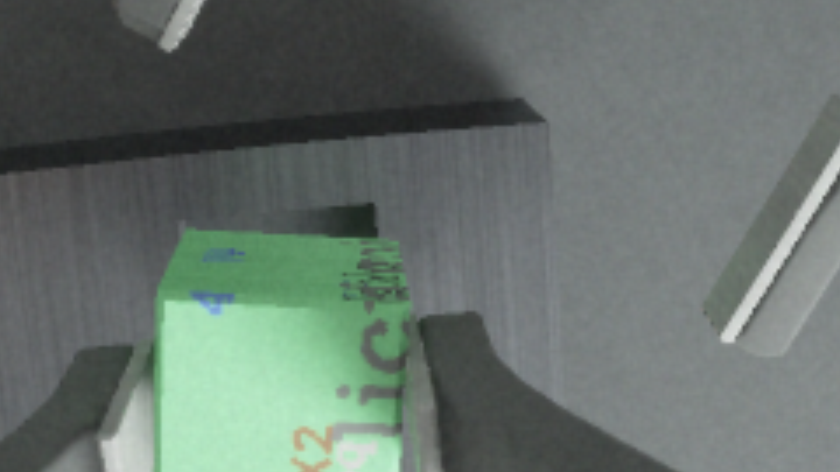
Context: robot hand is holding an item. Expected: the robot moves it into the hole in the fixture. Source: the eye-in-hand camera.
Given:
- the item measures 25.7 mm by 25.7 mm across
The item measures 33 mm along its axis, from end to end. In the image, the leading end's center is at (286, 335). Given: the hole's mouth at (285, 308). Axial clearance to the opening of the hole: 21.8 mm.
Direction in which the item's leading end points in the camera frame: [-0.11, -0.30, 0.95]
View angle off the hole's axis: 14 deg
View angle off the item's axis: 15 deg
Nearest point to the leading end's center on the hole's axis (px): (280, 351)
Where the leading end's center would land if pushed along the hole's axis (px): (291, 294)

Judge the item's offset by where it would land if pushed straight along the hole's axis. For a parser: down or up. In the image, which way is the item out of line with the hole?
up

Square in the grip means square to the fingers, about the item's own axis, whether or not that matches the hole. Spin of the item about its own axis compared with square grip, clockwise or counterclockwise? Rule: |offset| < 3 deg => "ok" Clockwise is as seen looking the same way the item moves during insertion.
Clockwise

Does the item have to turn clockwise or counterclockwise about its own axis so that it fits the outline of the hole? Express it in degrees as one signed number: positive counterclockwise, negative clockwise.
9

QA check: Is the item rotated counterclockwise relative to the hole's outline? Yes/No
No
